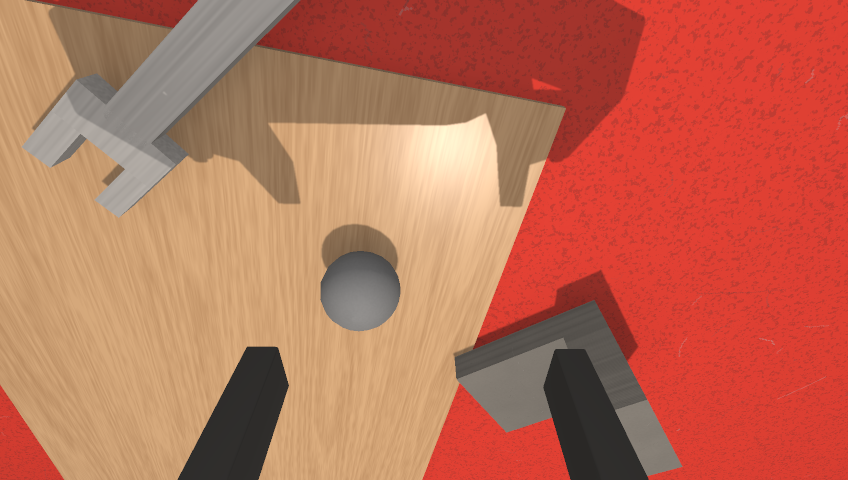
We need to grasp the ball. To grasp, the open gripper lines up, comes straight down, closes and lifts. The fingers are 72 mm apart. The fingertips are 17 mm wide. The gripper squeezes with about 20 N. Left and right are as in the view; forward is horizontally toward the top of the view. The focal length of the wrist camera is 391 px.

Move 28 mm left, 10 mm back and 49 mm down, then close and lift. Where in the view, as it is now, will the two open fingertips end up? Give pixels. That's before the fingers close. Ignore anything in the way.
[254, 278] and [439, 280]

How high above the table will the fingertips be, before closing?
18 mm

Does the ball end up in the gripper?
Yes
